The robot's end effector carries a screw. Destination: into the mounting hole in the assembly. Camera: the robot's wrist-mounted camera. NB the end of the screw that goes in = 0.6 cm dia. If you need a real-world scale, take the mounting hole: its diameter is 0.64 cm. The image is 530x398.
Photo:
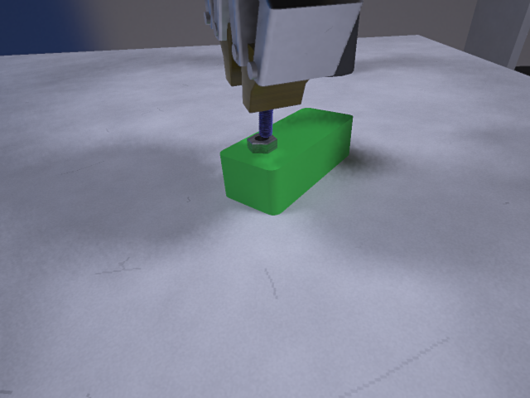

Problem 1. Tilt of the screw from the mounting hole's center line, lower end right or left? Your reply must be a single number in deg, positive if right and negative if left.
-3.8
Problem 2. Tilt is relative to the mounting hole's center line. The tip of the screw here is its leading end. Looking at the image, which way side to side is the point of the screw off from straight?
Left
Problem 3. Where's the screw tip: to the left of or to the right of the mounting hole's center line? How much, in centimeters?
0.17 cm right
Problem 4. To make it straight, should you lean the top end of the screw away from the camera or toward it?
away
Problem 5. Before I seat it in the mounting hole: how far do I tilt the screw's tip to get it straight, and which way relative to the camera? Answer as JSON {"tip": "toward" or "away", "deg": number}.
{"tip": "toward", "deg": 10.8}
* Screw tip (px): (265, 133)
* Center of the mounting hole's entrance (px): (261, 138)
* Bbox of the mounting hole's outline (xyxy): [254, 135, 269, 140]
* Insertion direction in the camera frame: [0.06, 0.83, 0.56]
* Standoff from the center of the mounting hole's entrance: 0.16 cm
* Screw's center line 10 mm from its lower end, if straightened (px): (264, 111)
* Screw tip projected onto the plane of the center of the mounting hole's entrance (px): (265, 137)
